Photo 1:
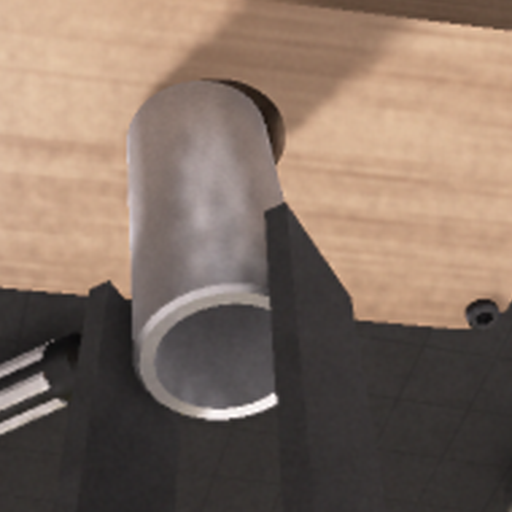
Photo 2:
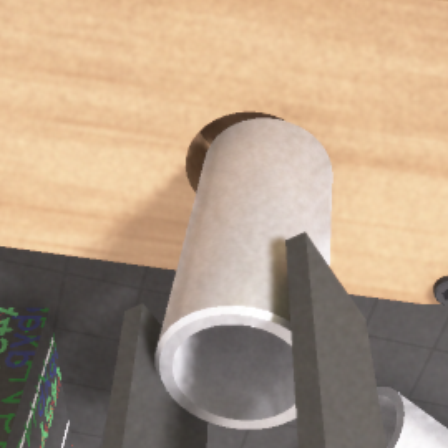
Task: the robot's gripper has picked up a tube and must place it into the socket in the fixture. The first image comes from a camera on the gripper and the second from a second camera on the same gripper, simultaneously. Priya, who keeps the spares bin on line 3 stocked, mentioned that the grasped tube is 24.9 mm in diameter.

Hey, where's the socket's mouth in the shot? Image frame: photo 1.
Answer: (215, 138)
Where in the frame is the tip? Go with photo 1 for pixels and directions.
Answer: (196, 140)
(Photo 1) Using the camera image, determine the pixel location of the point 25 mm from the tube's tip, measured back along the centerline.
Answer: (210, 233)
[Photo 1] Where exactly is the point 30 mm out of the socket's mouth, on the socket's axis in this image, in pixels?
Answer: (220, 253)
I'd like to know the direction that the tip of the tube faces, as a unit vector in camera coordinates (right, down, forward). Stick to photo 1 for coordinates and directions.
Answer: [-0.10, -0.48, 0.87]
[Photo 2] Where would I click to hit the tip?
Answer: (267, 172)
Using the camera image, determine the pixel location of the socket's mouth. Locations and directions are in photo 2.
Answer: (250, 167)
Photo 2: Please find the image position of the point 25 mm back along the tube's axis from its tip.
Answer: (255, 258)
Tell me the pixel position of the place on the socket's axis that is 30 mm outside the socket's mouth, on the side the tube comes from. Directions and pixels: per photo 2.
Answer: (245, 271)
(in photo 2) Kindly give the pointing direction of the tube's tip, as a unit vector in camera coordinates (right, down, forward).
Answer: [0.10, -0.49, 0.87]
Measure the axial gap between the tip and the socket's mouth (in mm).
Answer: 1
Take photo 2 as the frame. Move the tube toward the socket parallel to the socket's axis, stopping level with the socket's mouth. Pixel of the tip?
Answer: (267, 169)
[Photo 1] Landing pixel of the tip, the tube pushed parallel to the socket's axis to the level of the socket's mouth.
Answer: (196, 136)
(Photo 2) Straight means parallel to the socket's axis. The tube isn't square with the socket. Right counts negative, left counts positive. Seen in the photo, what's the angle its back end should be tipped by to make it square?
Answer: -4°
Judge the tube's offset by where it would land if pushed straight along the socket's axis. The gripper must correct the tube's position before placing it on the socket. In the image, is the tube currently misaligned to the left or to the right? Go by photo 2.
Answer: To the right
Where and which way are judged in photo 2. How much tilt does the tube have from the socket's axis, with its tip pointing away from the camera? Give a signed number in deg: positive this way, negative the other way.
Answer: 0
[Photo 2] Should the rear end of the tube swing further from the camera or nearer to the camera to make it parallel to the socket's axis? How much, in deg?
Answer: 0°
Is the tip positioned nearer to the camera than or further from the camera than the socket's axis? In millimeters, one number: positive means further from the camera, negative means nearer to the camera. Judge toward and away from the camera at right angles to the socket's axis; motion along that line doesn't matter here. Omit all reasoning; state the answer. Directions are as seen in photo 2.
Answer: 0
